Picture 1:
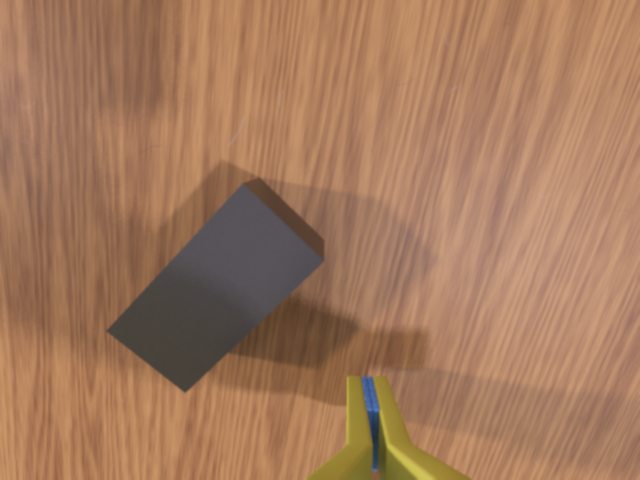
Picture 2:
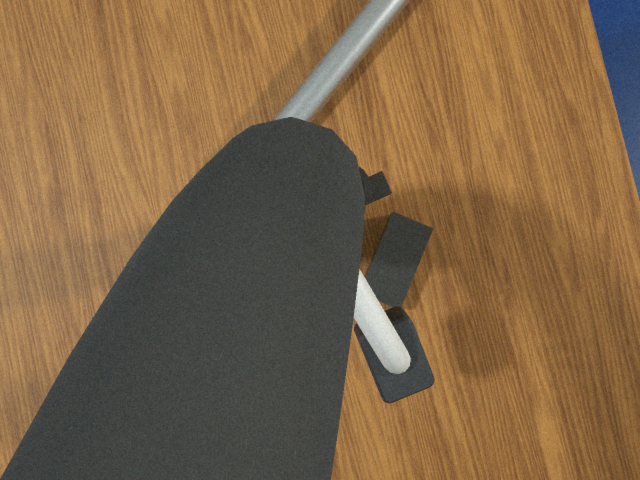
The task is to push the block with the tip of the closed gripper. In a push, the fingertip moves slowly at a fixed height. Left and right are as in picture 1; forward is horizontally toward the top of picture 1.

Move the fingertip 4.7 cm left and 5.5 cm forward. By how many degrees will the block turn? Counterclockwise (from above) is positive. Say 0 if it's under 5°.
46
